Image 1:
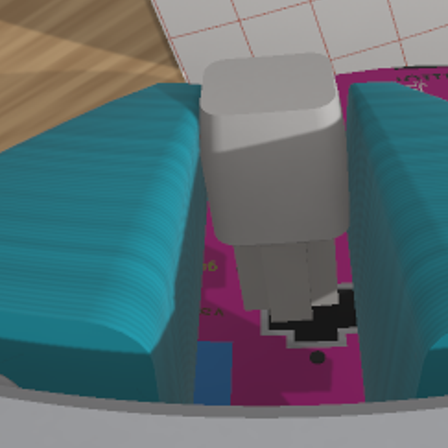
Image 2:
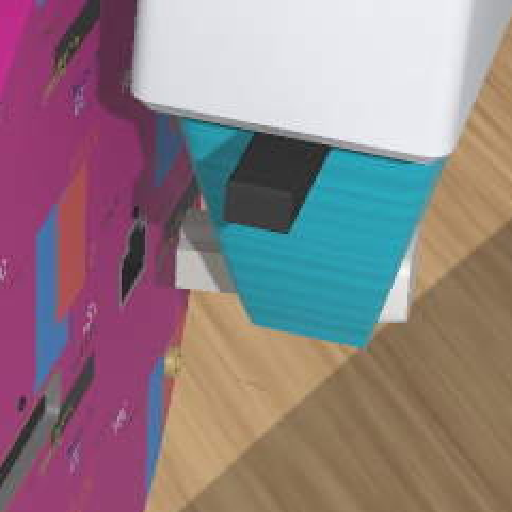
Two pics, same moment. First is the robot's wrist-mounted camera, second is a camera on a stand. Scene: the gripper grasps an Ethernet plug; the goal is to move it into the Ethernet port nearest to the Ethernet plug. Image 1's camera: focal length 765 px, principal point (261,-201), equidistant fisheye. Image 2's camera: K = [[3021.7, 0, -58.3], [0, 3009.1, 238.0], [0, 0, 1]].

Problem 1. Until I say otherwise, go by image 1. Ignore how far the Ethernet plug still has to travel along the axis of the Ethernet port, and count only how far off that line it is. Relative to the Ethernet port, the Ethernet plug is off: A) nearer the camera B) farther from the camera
A

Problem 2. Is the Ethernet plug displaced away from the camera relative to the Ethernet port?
No

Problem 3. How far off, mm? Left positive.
3.2 mm

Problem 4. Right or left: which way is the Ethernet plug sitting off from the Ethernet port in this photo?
left

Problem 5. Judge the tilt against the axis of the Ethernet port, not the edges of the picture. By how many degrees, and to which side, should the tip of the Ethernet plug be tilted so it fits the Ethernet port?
5° to the left
